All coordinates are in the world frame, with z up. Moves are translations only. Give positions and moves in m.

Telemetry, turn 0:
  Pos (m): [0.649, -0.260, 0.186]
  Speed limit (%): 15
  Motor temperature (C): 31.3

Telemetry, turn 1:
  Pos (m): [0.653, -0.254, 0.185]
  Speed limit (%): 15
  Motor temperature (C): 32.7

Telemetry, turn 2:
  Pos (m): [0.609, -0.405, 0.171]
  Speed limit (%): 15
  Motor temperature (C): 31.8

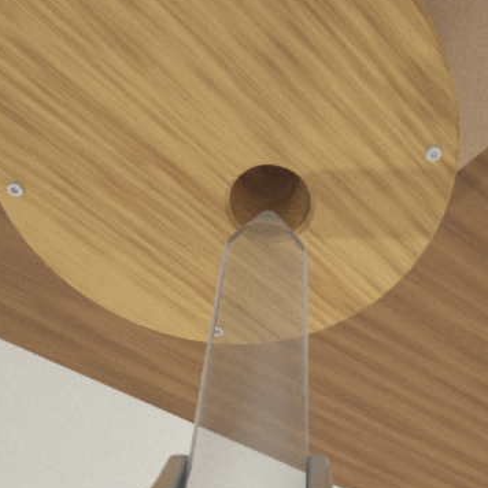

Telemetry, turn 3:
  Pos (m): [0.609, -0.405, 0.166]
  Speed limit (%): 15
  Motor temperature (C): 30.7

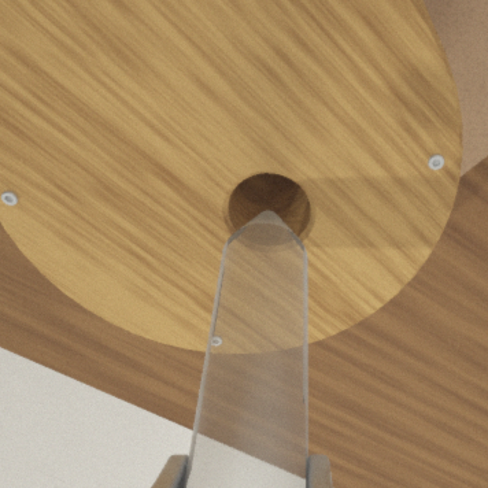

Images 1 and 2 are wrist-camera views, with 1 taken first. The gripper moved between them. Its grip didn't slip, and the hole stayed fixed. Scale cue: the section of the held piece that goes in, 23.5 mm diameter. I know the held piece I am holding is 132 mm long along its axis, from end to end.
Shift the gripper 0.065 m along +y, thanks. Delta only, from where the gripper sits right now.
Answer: [0.000, 0.065, 0.000]
